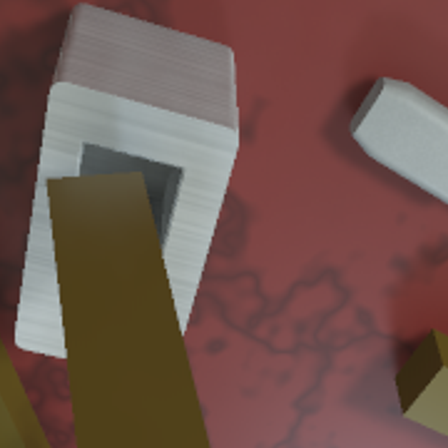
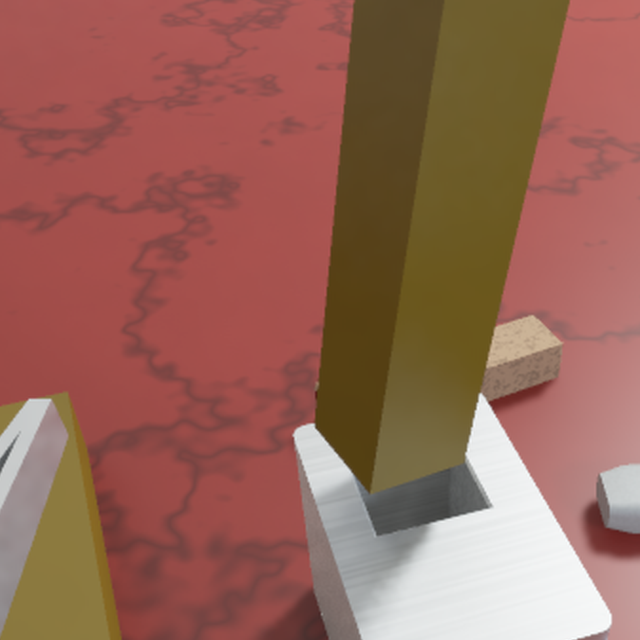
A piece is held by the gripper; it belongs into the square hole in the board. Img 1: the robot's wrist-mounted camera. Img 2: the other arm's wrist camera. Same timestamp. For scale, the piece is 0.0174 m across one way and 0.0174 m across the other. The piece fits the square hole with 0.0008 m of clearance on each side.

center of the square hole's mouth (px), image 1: (123,204)
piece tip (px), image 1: (97,220)
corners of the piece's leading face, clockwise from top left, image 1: (45,178), (141,171), (145,259), (56,266)
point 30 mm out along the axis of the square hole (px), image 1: (113,284)
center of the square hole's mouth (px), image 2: (416,479)
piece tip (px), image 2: (388,444)
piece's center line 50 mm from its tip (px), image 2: (437,140)
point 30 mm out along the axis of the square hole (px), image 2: (414,333)
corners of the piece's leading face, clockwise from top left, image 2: (314,426), (405,401), (464,463), (370,494)
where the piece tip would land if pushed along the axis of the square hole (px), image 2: (390,485)
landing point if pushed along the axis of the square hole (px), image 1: (101,198)

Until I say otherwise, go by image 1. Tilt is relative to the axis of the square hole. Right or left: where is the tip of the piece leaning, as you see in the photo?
left

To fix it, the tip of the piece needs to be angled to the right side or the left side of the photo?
It needs to be angled to the right side.

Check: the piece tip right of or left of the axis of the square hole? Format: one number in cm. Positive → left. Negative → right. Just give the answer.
0.44

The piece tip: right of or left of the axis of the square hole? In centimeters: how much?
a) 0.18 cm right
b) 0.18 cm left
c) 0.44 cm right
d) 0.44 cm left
d

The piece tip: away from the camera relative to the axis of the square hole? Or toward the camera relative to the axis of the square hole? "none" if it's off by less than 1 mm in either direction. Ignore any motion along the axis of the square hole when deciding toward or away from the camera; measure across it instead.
none

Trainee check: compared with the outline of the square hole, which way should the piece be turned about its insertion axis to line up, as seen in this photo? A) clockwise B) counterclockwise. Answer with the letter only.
A

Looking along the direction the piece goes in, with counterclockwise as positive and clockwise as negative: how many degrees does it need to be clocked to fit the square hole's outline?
-15°
